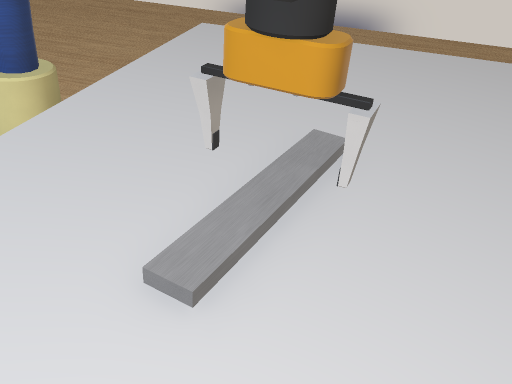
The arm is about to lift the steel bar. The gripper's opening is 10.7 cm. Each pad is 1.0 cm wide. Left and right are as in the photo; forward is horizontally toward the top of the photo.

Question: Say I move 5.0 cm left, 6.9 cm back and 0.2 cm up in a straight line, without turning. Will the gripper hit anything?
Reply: No
